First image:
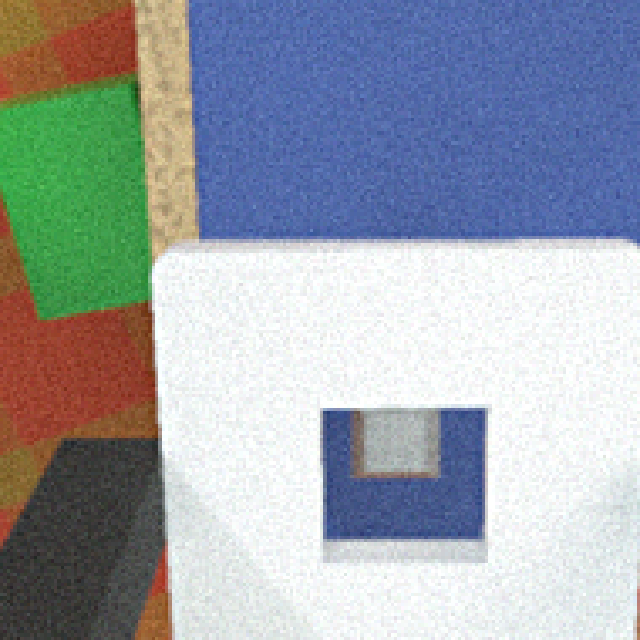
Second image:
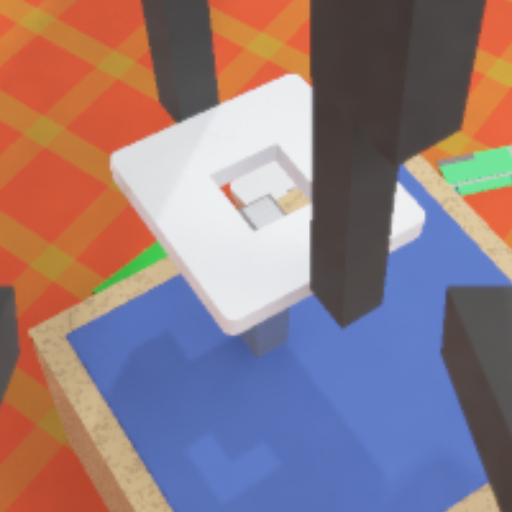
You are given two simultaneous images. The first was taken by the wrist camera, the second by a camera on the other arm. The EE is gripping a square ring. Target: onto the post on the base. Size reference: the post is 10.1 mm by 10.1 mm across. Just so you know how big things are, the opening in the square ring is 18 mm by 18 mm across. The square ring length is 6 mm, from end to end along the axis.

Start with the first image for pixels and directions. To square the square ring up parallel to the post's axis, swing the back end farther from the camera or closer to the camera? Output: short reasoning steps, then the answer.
If it were straight, the square ring would be seen about 24° from end-on
It's seen about 21° from end-on
Its back end leans 24 - 21 = 3° closer to the camera, so its leading end points farther from the camera
Answer: farther
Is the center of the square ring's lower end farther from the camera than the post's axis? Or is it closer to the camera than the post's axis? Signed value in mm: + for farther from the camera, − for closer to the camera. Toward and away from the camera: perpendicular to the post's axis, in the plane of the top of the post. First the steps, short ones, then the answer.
The first image: leading end at [403, 466], post at [395, 443]
The second image: leading end at [264, 203], post at [263, 213]
Let g be the gap along the axis, d the offset away from the first image's camera, and s the offset to the right in the first image
s ≈ 0.9 mm
In the first image it looks 2.5 mm out along the axis: 0.4 g + 0.92 d - 0.01 s = 2.5
In the second image it looks 2.2 mm out along the axis: 0.58 g - 0.46 d - 0.67 s = 2.2
Solving: g = 5.2 mm, d = 0.5 mm
Answer: 0.5
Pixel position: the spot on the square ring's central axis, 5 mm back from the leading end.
[404, 483]
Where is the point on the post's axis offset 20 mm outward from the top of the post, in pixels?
[395, 523]
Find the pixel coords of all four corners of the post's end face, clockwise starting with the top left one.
[365, 415], [426, 415], [425, 471], [365, 470]
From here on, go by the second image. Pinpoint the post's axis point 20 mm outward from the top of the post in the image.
[264, 157]
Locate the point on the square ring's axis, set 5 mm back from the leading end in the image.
[265, 189]
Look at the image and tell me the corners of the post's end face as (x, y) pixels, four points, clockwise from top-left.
[242, 209], [267, 196], [284, 216], [259, 230]
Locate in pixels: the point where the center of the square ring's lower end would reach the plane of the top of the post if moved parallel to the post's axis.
[264, 216]
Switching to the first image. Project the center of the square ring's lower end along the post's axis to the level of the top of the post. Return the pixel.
[403, 447]
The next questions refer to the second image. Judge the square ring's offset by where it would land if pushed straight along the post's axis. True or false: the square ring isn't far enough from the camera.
True
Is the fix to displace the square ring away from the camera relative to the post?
Yes
